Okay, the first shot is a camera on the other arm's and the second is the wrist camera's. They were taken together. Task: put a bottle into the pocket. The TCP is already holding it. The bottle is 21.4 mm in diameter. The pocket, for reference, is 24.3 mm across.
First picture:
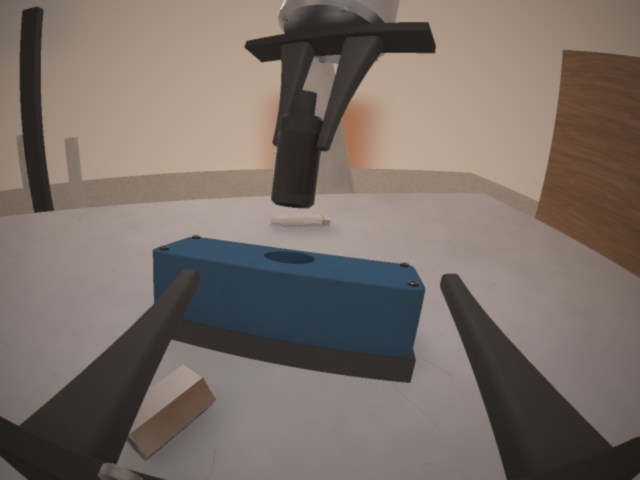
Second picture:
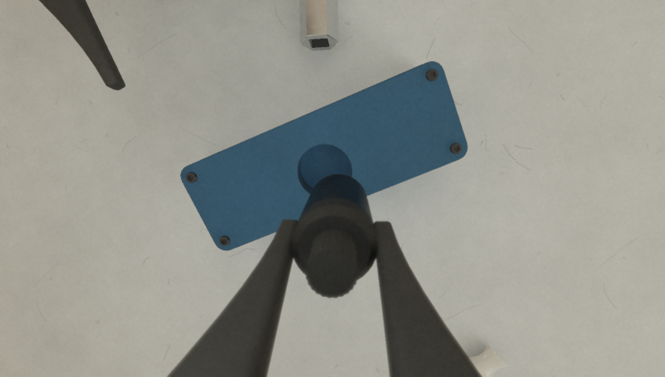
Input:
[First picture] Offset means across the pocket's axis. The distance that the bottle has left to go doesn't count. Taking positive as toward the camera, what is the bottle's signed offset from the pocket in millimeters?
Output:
-9.1 mm
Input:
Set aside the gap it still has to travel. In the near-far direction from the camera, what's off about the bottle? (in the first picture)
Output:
It's too far from the camera.
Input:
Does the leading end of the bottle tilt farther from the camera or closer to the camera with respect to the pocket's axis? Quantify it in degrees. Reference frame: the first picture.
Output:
1° farther
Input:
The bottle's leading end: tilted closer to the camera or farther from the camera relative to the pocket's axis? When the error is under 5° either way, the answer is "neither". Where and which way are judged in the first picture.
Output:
neither
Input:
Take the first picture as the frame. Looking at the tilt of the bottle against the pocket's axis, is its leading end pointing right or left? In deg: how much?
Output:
1° left
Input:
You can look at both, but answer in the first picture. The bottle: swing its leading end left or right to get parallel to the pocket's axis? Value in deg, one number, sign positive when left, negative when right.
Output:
-1
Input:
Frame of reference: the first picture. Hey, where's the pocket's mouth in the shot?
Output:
(289, 257)
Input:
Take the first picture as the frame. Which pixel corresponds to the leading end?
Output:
(292, 205)
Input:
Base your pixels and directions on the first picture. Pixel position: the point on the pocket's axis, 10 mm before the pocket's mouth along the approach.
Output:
(291, 236)
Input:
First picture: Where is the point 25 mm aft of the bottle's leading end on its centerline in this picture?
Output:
(298, 155)
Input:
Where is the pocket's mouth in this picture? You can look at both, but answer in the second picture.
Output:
(324, 171)
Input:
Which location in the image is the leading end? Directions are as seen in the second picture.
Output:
(338, 201)
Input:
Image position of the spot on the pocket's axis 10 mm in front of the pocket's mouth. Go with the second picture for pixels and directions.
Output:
(323, 176)
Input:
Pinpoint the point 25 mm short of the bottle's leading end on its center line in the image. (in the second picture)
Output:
(336, 223)
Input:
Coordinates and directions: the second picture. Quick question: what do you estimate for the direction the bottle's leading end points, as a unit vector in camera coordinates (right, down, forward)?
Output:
[0.04, -0.23, 0.97]
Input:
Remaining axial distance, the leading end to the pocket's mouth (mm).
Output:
23.6 mm
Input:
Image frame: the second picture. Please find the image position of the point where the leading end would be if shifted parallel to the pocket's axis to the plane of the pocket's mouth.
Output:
(338, 187)
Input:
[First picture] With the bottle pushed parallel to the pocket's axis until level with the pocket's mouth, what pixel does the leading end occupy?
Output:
(287, 252)
